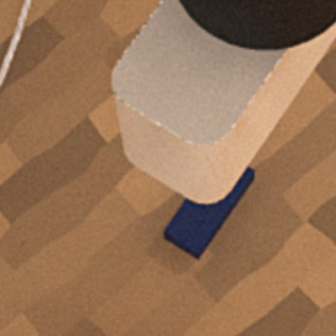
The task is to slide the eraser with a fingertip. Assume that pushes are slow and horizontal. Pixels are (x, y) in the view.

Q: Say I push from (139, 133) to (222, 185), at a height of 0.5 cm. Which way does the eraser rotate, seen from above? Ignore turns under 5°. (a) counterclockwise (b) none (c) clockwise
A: c
